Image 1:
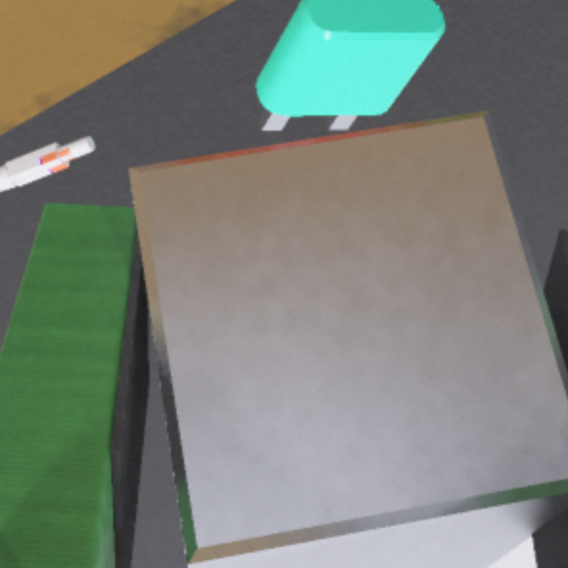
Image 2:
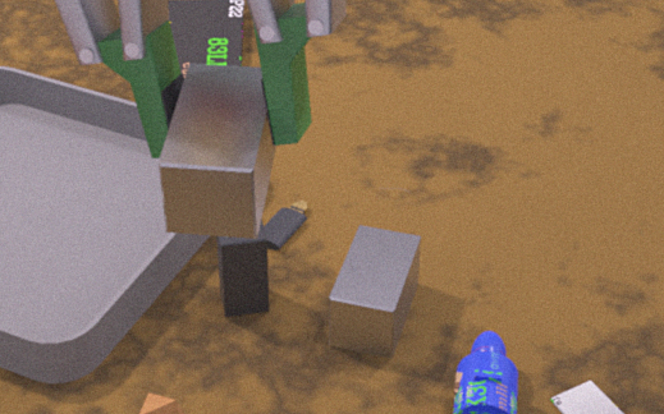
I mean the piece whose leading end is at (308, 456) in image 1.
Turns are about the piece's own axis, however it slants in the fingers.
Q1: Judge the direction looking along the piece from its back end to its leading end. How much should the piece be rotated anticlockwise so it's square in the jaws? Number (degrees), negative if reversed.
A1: -13
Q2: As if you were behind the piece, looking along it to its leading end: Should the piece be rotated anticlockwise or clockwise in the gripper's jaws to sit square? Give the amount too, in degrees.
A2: Clockwise, 13°
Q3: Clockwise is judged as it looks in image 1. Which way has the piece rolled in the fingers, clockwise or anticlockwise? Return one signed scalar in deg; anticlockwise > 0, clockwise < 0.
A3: 13
